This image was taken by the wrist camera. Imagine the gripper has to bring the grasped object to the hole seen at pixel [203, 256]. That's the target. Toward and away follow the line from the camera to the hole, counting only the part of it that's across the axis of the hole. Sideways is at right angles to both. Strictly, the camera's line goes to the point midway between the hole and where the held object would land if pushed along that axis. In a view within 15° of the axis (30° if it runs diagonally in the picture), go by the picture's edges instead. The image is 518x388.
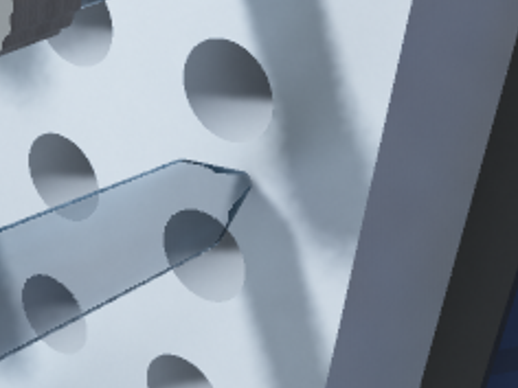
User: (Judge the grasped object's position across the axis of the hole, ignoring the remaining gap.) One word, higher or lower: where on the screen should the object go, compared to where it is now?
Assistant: lower

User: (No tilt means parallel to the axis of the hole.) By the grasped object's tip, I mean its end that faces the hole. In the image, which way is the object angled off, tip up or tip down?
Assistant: Tip down

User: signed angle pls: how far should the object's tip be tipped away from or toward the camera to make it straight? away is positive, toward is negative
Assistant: -5°

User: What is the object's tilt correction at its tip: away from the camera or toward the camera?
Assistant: The tip needs 5° toward the camera.

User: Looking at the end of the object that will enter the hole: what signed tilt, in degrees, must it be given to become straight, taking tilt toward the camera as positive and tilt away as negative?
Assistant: 5°

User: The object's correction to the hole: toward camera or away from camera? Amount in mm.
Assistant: Away from camera, 15 mm.

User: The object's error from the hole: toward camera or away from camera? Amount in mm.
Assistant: Toward camera, 15 mm.
